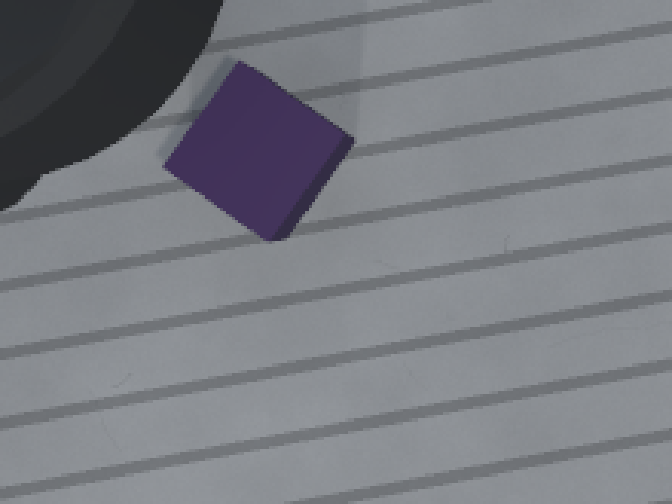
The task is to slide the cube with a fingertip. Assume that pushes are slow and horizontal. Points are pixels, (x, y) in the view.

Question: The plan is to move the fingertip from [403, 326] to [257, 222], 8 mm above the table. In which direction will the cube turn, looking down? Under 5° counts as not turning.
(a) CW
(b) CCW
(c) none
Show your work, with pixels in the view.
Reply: In the view, it goes mostly left.
The center of mass is at [263, 152]. Projected to the push's height, it's at [268, 153].
The push's line passes below the center of mass.
Pushing left, below the center of mass, turns it clockwise.
Answer: a
